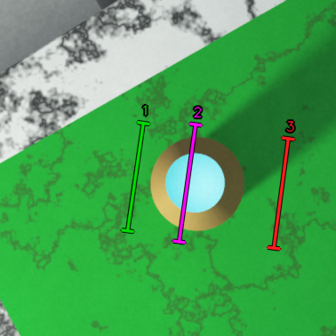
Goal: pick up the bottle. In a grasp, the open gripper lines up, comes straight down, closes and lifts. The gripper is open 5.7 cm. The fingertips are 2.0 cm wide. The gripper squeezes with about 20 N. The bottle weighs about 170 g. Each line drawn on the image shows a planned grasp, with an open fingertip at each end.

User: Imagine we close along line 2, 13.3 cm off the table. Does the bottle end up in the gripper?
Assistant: Yes.
